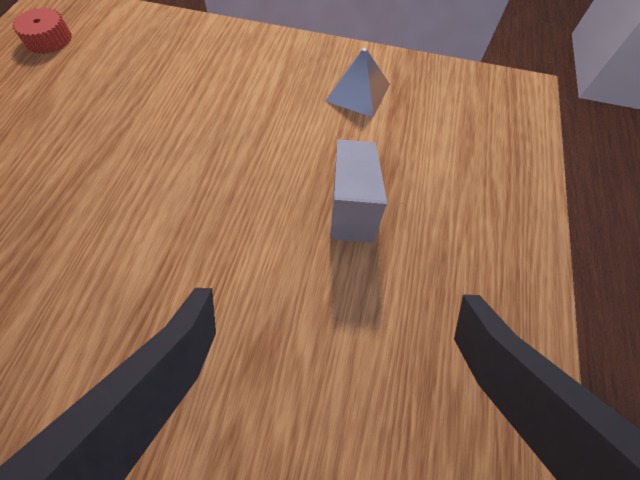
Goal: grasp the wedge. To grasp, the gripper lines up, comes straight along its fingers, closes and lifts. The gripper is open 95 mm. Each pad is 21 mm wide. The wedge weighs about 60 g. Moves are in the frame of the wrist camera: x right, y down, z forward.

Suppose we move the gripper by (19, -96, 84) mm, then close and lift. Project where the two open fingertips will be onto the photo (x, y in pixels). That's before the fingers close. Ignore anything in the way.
(284, 127) and (438, 132)

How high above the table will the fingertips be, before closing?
53 mm

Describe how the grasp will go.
The fingers miss it, and close on air.

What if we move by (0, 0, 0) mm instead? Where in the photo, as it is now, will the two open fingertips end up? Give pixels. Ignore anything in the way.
(215, 311) and (458, 317)

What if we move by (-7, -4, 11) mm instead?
(205, 296) and (431, 302)

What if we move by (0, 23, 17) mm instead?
(225, 357) and (443, 362)

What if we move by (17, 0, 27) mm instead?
(267, 300) and (473, 305)

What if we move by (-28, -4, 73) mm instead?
(201, 280) and (364, 284)

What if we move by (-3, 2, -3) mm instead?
(203, 317) and (452, 323)

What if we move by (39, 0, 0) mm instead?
(316, 311) and (559, 317)
